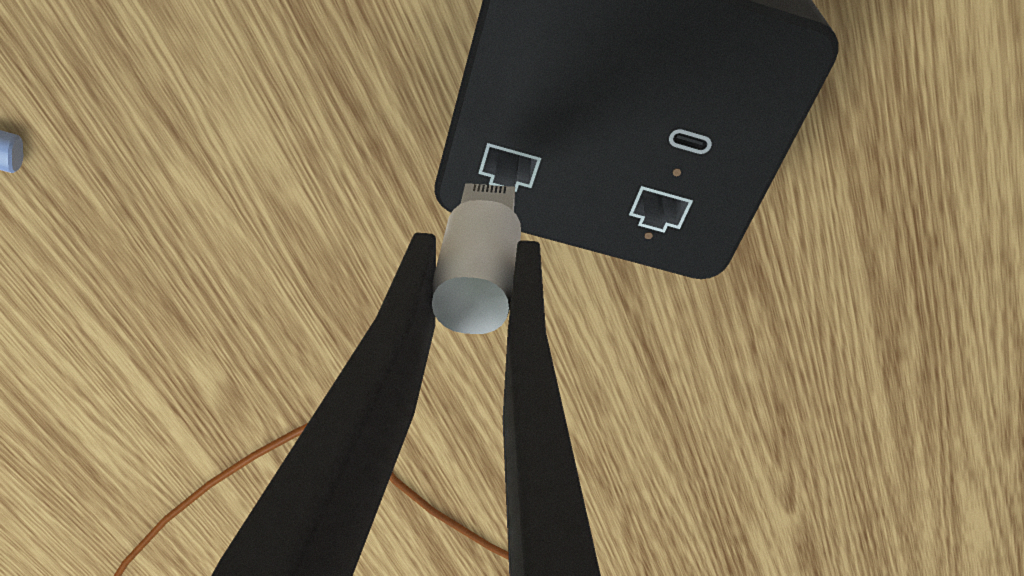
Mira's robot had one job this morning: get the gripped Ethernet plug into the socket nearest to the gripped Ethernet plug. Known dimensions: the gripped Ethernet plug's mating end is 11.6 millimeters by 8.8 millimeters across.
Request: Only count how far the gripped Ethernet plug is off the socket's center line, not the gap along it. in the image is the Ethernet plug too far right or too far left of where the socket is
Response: too far left

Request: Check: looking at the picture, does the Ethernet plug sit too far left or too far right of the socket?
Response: Too far left

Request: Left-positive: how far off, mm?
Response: 4 mm

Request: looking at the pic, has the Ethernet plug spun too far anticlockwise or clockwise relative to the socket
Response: anticlockwise

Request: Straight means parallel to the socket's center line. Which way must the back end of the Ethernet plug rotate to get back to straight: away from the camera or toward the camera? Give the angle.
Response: Away from the camera, 2.9°

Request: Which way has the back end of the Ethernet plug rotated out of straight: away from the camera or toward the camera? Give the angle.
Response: Toward the camera, 2.9°
